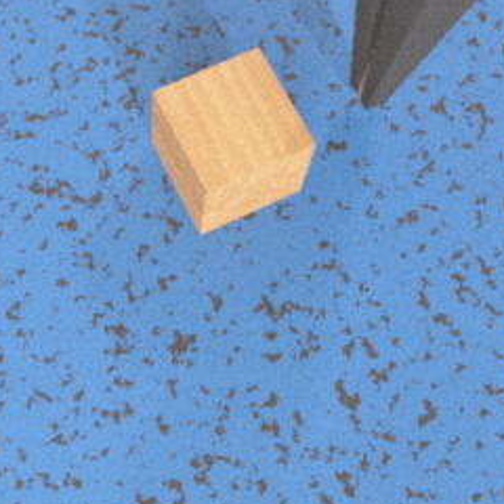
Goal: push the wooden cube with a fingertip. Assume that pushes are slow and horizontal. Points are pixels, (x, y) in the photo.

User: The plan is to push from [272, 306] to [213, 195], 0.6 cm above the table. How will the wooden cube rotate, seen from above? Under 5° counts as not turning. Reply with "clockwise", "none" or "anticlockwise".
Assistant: clockwise
